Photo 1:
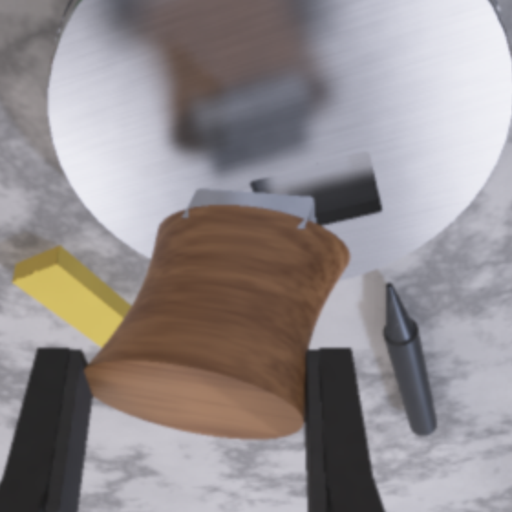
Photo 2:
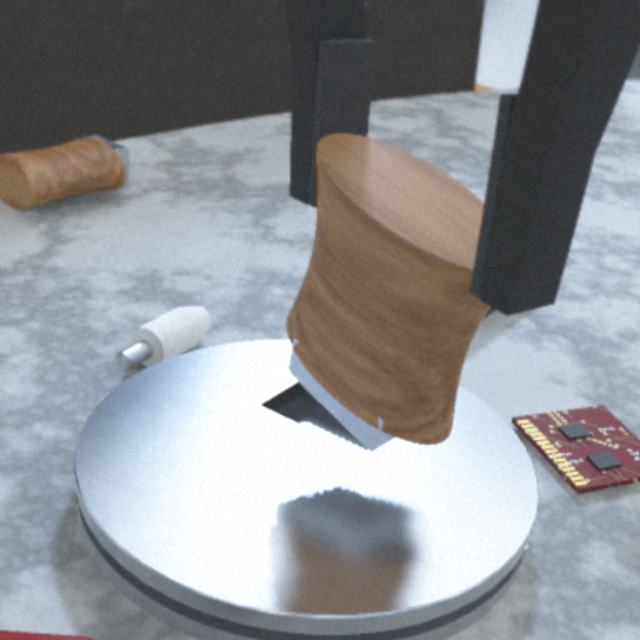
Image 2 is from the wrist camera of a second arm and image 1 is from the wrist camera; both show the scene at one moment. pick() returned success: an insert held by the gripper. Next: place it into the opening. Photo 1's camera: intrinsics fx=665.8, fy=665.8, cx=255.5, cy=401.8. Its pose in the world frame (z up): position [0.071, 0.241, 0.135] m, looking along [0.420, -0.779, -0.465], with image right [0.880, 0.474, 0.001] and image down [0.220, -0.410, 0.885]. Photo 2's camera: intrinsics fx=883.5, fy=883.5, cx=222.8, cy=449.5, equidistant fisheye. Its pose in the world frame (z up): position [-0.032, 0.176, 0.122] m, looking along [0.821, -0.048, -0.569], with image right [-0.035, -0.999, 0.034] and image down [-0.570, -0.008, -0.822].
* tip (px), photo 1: [259, 224]
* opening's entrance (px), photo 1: [317, 197]
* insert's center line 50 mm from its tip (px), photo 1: [190, 394]
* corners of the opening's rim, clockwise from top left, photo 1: [248, 181], [368, 150], [383, 211], [273, 237]
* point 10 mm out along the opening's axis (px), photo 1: [319, 227]
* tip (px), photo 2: [360, 395]
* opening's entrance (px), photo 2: [334, 411]
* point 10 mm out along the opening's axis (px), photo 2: [338, 374]
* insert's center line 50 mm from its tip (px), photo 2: [413, 205]
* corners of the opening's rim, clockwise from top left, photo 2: [258, 405], [309, 374], [409, 418], [361, 454]
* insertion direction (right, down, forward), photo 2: [-0.03, 0.82, 0.57]
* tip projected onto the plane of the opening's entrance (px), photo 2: [352, 448]
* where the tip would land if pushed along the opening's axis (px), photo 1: [259, 180]
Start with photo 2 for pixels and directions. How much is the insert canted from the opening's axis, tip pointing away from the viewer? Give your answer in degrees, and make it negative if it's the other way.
16
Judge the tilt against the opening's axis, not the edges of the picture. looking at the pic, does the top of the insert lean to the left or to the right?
right
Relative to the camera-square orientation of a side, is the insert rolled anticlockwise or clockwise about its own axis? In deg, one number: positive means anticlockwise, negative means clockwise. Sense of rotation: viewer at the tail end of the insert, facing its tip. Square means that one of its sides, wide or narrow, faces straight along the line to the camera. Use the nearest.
-35
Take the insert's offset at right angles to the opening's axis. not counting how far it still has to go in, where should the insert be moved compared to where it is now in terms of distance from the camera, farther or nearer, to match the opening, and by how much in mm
farther, 14.6 mm
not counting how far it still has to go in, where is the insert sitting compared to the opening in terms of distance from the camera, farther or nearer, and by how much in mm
nearer, 14.6 mm
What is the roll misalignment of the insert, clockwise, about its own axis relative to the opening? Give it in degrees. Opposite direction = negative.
11
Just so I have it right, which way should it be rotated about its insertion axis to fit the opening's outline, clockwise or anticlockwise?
Anticlockwise
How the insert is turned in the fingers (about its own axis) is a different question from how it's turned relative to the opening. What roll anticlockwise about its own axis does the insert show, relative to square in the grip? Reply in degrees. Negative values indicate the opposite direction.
7
